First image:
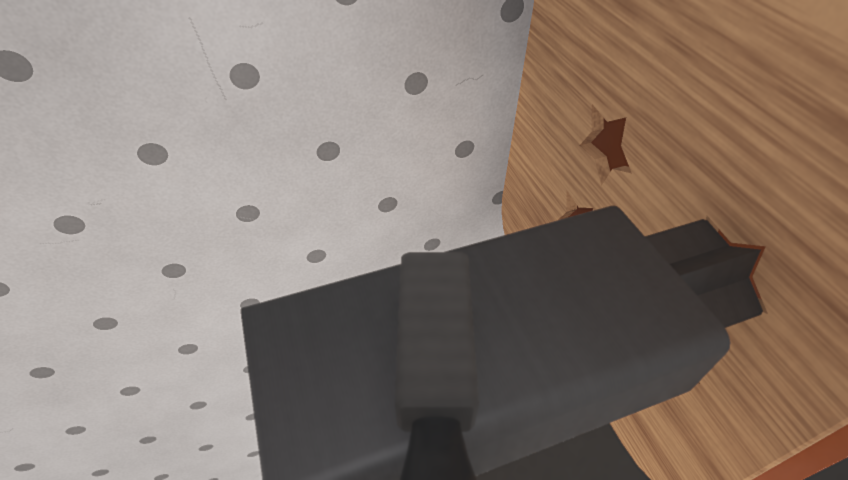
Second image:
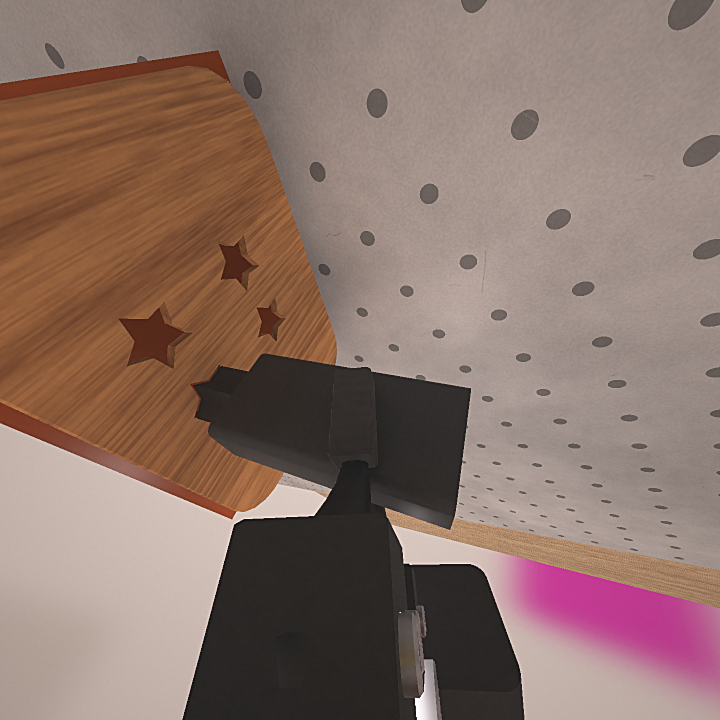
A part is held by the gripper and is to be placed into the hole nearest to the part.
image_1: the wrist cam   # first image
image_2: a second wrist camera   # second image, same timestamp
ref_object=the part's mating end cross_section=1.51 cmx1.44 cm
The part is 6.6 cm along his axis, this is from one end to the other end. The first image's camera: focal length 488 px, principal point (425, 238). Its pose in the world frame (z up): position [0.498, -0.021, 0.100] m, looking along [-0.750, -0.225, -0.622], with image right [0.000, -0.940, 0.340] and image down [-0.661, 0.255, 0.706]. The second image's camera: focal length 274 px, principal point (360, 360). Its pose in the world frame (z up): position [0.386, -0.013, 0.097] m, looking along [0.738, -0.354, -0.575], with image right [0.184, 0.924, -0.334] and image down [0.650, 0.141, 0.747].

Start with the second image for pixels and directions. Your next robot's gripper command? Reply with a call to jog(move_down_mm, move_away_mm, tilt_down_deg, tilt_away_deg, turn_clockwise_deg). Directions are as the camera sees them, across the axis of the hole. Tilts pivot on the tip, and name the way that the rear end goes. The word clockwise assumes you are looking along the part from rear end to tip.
jog(-0.1, 0.1, 0, 0, 0)
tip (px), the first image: (723, 269)
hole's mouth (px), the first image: (724, 268)
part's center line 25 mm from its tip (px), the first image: (574, 319)
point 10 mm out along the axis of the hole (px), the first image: (667, 287)
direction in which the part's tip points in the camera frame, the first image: [0.94, -0.25, 0.23]
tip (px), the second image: (214, 393)
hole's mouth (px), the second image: (214, 393)
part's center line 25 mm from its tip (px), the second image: (288, 412)
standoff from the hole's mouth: 0.2 mm
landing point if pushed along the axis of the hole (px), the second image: (213, 393)
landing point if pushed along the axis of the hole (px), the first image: (724, 269)
